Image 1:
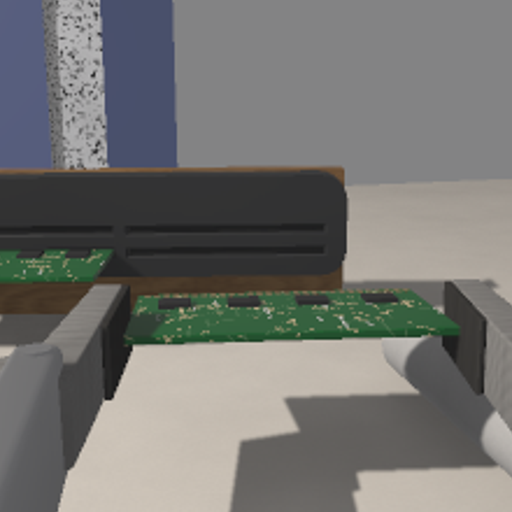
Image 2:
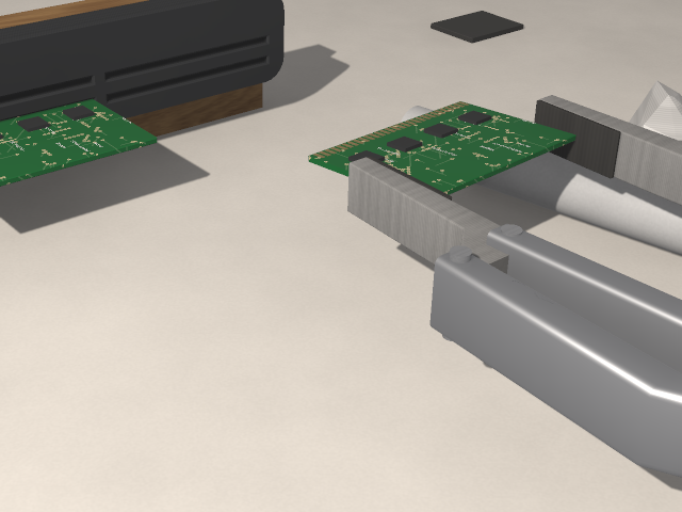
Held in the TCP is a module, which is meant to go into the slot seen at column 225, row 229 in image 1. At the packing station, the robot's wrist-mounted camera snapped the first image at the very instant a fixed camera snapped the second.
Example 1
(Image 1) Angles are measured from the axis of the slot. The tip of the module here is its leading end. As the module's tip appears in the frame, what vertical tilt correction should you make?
Tip tilted up

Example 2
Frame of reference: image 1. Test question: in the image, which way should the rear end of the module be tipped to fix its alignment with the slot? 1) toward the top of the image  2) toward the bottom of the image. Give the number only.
2

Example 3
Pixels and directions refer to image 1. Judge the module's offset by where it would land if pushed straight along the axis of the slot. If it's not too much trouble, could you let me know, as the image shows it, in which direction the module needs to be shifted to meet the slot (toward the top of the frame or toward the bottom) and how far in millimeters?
Toward the top of the frame, 1 mm

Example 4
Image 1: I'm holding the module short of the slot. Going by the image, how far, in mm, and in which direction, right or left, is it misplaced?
13 mm, right

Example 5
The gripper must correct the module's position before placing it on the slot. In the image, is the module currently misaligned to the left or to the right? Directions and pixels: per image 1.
To the right

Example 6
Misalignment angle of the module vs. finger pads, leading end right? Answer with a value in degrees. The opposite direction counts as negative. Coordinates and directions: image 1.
-3
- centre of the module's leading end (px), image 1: [275, 295]
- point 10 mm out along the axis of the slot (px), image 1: [225, 235]
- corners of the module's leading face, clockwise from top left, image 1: [143, 295], [404, 288], [404, 295], [143, 302]
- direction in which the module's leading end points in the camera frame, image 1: [-0.06, -0.17, 0.98]
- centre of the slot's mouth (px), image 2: [191, 57]
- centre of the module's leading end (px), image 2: [388, 129]
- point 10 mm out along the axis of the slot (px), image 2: [209, 66]
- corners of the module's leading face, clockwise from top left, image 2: [310, 154], [457, 101], [457, 107], [310, 160]
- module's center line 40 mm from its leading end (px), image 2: [503, 167]
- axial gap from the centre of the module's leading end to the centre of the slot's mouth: 0.077 m
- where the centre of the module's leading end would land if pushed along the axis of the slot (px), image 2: [224, 52]
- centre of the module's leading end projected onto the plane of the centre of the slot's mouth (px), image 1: [267, 232]
